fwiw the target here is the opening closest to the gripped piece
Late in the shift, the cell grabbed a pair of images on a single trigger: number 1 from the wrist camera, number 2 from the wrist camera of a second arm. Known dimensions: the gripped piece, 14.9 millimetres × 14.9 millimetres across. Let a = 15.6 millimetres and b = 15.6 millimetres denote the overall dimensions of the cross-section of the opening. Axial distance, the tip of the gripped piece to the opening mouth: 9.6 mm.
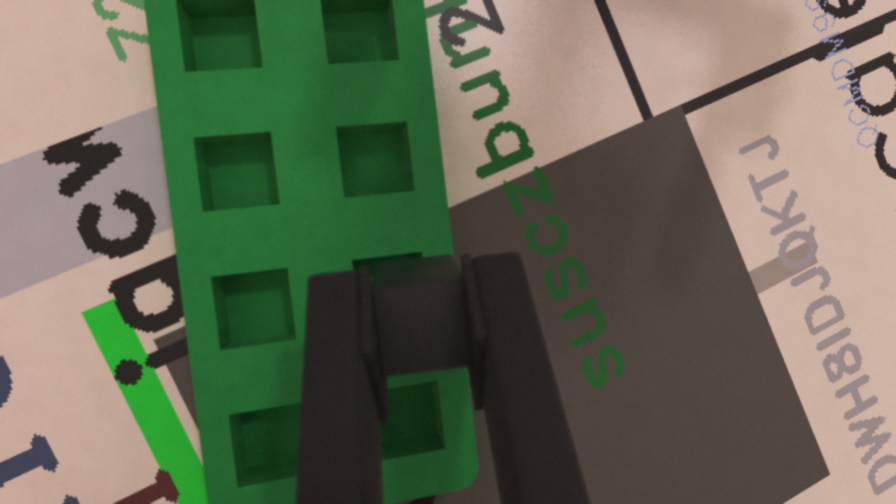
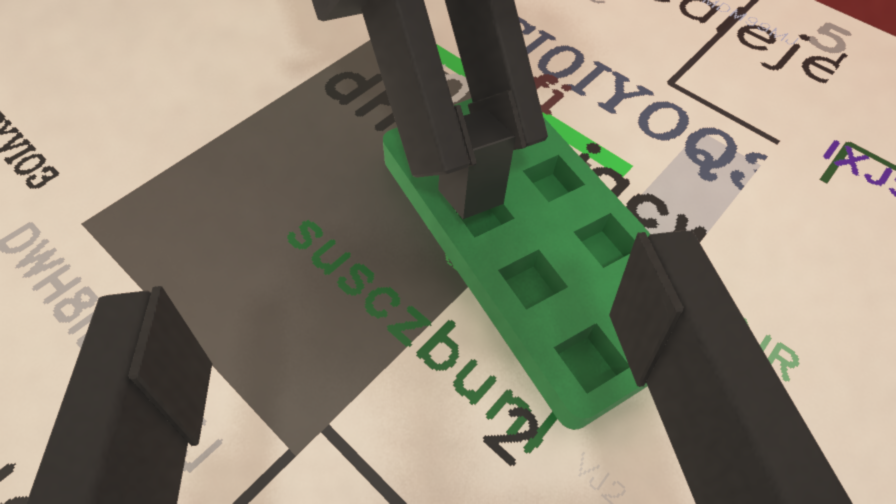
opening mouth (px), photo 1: [391, 290]
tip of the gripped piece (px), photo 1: [418, 293]
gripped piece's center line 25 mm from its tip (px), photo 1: [422, 327]
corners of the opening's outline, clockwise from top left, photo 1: [351, 259], [422, 251], [430, 320], [360, 330]
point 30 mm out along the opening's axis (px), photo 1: [404, 301]
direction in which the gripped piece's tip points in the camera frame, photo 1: [-0.09, -0.15, 0.98]
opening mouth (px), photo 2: [482, 210]
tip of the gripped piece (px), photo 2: [470, 197]
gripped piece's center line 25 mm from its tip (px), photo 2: [478, 131]
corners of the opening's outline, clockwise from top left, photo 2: [449, 203], [489, 185], [514, 218], [474, 237]
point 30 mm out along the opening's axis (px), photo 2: [490, 148]
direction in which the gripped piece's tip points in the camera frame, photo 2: [-0.06, 0.67, 0.74]
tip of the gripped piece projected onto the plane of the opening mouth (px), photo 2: [468, 215]
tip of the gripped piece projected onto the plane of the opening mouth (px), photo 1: [413, 290]
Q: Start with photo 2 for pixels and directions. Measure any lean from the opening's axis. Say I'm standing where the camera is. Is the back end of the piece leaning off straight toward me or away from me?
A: Away
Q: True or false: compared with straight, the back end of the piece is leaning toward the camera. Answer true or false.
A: false
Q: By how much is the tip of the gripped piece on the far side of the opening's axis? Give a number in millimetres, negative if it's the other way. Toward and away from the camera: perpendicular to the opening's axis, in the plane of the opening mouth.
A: -3
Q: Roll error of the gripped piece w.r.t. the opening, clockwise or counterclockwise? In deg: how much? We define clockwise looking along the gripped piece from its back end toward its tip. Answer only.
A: 0°
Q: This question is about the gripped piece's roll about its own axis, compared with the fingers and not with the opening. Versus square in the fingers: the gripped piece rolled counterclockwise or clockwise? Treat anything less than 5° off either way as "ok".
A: ok
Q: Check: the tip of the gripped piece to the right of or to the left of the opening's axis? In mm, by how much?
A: left, 4 mm
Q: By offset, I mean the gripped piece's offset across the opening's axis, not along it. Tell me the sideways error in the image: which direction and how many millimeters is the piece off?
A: Left, 4 mm
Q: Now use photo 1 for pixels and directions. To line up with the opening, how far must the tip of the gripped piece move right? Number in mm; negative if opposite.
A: -5
